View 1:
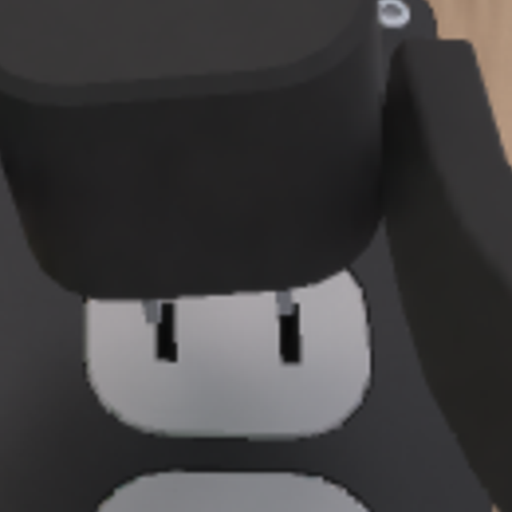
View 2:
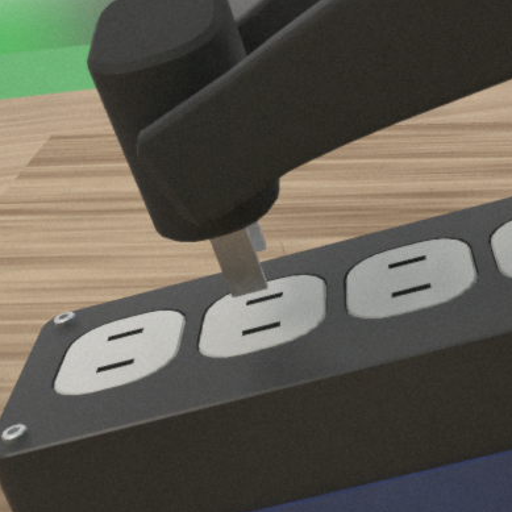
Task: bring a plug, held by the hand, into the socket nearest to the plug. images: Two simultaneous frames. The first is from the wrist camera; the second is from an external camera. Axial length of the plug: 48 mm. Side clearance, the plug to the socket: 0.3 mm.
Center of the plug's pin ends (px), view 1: (219, 292)
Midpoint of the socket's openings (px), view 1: (227, 332)
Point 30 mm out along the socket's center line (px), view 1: (262, 168)
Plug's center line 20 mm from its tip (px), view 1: (199, 180)
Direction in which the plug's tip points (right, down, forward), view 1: [0.11, 0.54, 0.84]
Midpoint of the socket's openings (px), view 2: (262, 313)
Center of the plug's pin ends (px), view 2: (250, 271)
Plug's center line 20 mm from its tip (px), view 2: (213, 174)
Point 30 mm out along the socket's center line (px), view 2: (211, 157)
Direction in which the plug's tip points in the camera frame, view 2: [0.26, 0.77, 0.58]
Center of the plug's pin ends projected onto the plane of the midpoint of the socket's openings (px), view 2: (265, 316)
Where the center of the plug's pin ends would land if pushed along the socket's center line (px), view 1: (210, 336)
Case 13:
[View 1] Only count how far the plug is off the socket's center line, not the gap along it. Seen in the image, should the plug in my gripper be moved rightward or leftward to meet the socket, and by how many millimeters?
Rightward, 2 mm
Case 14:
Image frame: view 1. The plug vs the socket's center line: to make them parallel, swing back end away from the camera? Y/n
Yes
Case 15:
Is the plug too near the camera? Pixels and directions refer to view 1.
Yes
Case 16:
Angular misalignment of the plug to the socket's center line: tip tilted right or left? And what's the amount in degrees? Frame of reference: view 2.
1.9° right
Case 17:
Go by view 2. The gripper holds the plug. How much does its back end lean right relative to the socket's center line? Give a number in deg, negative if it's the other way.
-1.9
